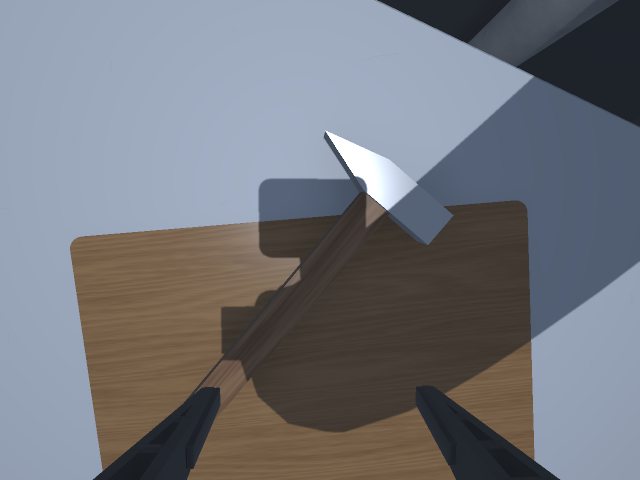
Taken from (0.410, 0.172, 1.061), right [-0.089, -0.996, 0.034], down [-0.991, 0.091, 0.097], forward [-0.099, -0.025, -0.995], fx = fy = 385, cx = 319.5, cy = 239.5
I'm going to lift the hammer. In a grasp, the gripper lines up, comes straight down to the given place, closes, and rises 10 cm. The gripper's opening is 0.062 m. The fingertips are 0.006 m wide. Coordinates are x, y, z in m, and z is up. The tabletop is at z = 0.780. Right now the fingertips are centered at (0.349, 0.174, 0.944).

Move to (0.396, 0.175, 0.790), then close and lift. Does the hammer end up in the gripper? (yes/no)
no
